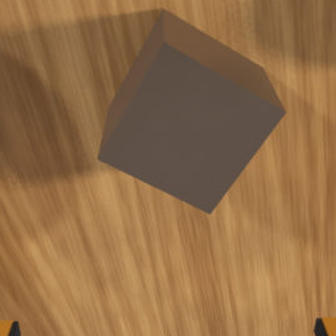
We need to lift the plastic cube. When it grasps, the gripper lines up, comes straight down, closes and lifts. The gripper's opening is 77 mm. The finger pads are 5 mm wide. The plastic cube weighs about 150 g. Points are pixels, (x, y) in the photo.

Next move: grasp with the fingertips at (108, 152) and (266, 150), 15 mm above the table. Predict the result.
It slips out as the fingers close.
